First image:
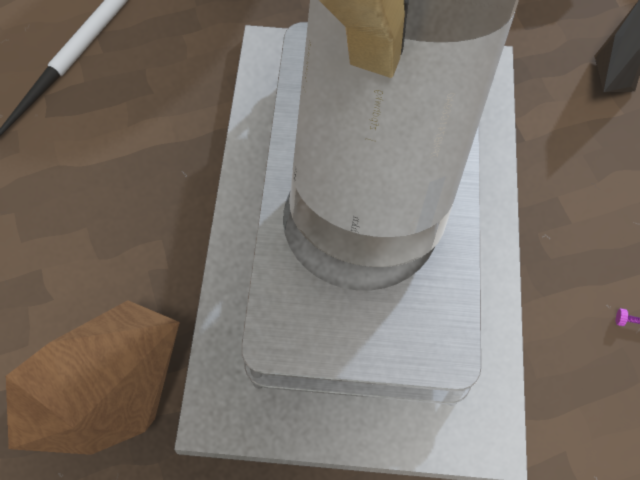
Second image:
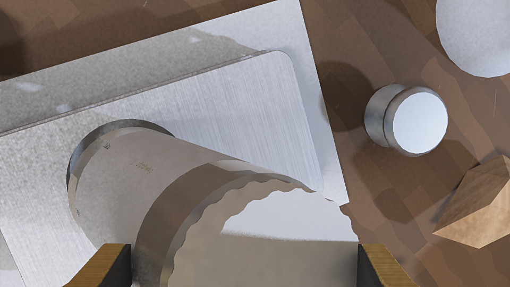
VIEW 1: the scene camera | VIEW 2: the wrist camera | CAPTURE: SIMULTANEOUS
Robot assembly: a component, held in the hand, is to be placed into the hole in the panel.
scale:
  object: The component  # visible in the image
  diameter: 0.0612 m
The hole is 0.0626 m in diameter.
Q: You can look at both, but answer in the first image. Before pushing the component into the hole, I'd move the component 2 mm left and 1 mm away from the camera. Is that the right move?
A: No. Swing the component's tail end 2° left and 16° towards the camera, pivoting on its leading end. Then make that move, and push it straight in.
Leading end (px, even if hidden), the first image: (367, 210)
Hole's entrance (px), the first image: (361, 218)
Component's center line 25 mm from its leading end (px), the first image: (377, 162)
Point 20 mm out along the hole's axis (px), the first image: (365, 193)
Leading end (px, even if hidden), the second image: (131, 187)
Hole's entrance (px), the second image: (131, 179)
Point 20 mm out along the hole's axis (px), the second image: (132, 189)
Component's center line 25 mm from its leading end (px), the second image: (148, 199)
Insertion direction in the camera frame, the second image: [-0.26, -0.19, 0.95]
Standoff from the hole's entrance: 8 mm
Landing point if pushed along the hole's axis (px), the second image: (130, 183)
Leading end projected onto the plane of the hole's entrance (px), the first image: (365, 220)
